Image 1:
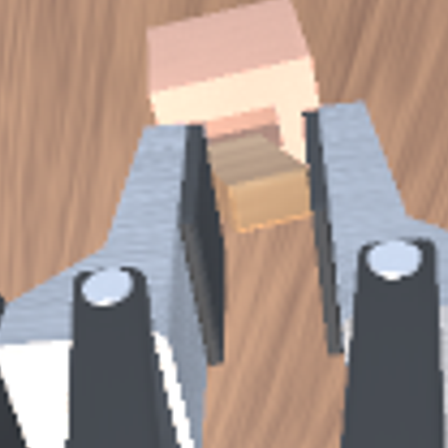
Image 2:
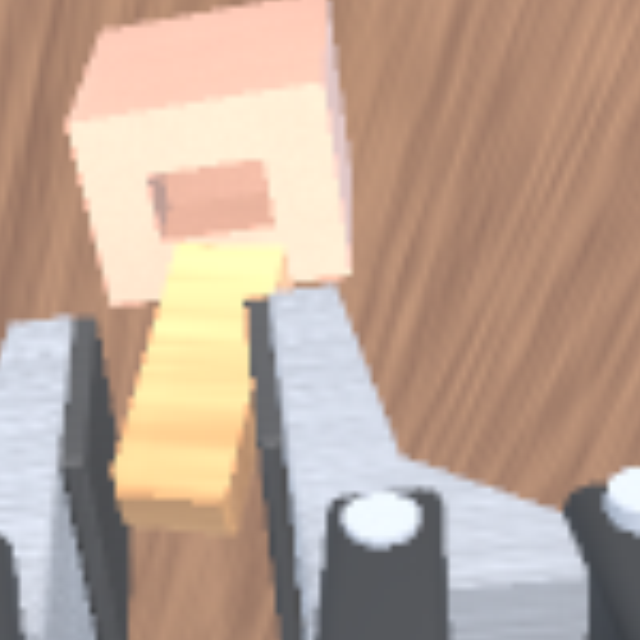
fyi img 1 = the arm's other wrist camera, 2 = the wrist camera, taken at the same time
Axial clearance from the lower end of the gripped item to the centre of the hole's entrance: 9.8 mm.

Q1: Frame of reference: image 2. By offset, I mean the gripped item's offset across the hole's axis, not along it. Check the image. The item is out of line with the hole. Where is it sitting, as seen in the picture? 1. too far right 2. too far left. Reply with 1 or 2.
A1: 1
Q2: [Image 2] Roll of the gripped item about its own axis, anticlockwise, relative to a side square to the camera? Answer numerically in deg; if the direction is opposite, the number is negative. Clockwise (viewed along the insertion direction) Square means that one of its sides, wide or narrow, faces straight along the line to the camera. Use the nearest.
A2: 17.9
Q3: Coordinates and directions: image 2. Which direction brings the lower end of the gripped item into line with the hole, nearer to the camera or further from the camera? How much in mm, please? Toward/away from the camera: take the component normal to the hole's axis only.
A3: Nearer, 1 mm
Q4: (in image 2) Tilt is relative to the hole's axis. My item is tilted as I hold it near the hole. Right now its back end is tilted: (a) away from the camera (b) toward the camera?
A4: a
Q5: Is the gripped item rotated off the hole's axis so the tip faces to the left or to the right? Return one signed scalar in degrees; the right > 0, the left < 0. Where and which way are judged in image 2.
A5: 5.0
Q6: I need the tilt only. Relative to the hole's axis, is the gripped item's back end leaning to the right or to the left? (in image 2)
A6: Left
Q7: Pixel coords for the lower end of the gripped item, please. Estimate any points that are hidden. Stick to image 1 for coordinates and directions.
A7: [228, 160]
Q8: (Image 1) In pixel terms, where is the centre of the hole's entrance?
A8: [242, 134]
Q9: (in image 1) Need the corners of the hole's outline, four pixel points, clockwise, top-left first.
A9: [201, 122], [275, 105], [283, 146], [211, 162]
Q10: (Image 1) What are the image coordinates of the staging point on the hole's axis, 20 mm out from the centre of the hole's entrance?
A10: [256, 205]
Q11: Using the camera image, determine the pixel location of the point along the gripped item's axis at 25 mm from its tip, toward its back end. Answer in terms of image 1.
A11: [269, 197]
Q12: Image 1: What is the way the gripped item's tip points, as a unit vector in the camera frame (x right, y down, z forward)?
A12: [-0.15, -0.22, 0.96]
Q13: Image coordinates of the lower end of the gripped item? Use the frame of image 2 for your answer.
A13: [235, 262]
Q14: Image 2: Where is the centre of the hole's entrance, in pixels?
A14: [211, 200]
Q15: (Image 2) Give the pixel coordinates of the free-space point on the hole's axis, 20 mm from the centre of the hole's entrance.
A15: [193, 306]
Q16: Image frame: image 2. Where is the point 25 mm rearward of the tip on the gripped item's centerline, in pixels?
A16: [177, 490]
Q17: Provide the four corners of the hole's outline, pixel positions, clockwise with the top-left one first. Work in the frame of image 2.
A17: [146, 175], [263, 158], [275, 225], [161, 241]
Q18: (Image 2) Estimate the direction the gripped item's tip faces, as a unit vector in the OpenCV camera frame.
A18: [0.25, -0.81, 0.53]
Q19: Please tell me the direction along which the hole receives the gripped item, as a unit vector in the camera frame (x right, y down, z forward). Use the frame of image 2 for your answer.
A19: [0.15, -0.58, 0.80]
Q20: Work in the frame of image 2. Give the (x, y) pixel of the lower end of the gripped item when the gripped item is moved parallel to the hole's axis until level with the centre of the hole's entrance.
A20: [242, 213]
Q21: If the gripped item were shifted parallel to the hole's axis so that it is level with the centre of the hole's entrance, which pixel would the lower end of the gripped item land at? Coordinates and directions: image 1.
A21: [222, 127]
